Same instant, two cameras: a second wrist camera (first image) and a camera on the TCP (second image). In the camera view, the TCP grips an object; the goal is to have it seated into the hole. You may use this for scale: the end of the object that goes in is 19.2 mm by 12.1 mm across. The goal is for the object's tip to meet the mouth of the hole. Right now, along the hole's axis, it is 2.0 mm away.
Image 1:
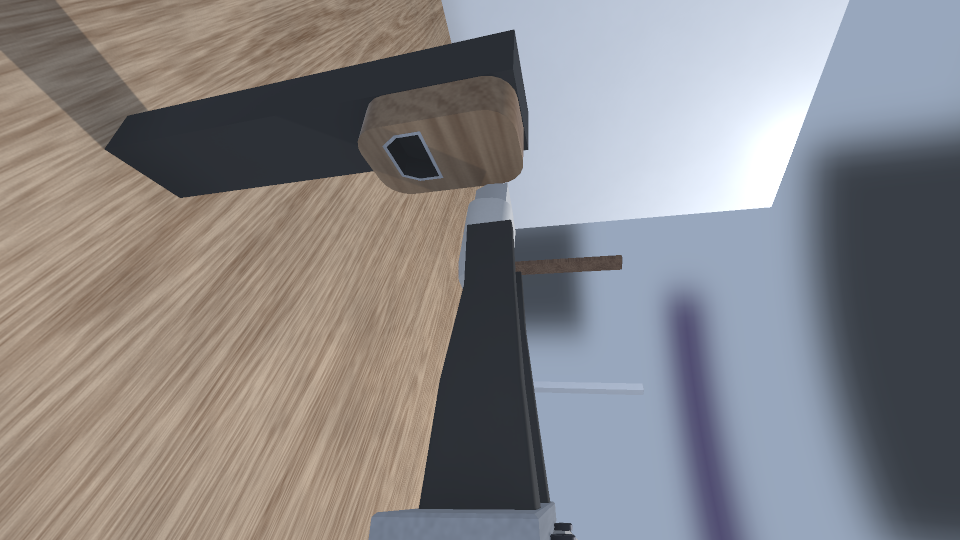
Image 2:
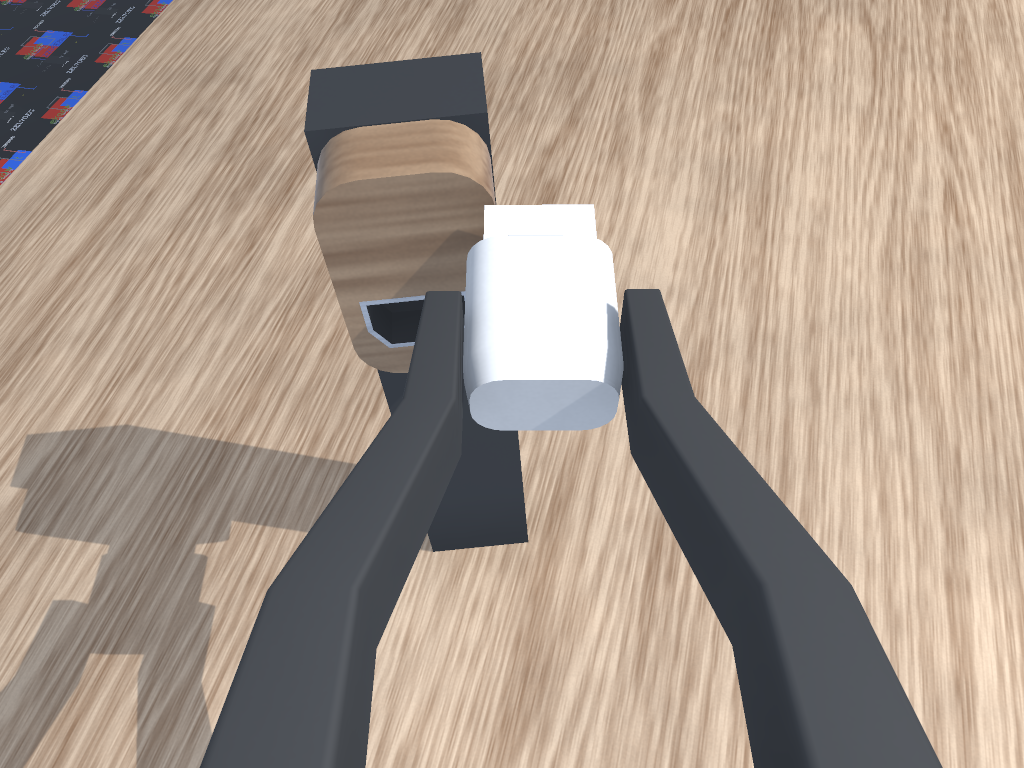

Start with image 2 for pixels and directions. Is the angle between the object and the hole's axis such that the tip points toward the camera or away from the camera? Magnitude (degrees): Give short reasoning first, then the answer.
Tip at [538, 228]
30 mm back along its center line: [542, 361]
If it were straight, that would be at [557, 356]
The difference has a component of 4.4 px away from the camera
At about 3.94 px/mm, that's 4.4 / 3.94 = 1.1 mm
Its back end leans asin(1.1 / 30) = 2° that way, so its tip points toward the camera
Answer: toward, 2 degrees
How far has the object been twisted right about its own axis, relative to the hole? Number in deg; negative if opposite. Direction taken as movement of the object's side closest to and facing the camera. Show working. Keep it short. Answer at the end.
Across its tip, its midline runs from [485, 229] to [591, 228]
Matched to the hole, that would run from [485, 231] to [591, 226]
So it's rolled about 3° right
Answer: 3
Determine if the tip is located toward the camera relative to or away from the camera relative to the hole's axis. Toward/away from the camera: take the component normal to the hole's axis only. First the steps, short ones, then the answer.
Image 2: tip at [538, 228], hole at [419, 321]
Image 1: tip at [495, 201], hole at [412, 159]
Let g be the gap along the axis, d the offset away from image 2's camera, and s the offset to the right in image 2
s ≈ 24.1 mm
In image 2 it looks -16.4 mm out along the axis: 0.74 g + 0.67 d - 0.06 s = -16.4
In image 1 it looks 33.2 mm across the axis (right is positive): -0.87 d + 0.49 s = 33.2
Solving: g = 2.1 mm, d = -24.6 mm
Answer: toward
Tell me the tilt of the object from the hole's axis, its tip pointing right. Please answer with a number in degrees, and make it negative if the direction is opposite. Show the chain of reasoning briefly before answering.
Tip at [538, 228]
30 mm back along its center line: [542, 361]
If it were straight, that would be at [557, 356]
The difference has a component of 14.8 px left
At about 6.25 px/mm, that's 14.8 / 6.25 = 2.4 mm
Its back end leans asin(2.4 / 30) = 5° that way, so its tip points right
Answer: 5
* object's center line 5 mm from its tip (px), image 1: [493, 211]
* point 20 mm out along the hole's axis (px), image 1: [403, 206]
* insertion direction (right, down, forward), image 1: [0.06, -0.89, 0.44]
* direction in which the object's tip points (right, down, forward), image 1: [0.12, -0.86, 0.50]
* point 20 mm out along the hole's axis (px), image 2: [421, 399]
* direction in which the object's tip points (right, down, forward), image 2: [0.00, -0.82, 0.57]
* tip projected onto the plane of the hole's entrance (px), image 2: [536, 221]
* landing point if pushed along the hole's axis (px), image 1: [495, 196]
